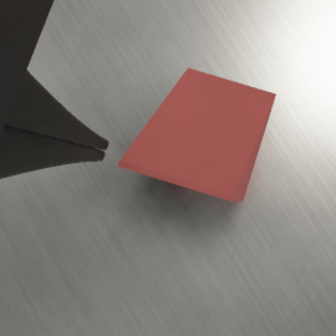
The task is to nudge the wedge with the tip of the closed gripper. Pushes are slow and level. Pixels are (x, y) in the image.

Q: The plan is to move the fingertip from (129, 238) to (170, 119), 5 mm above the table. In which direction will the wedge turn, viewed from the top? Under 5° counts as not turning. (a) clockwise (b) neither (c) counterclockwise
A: a
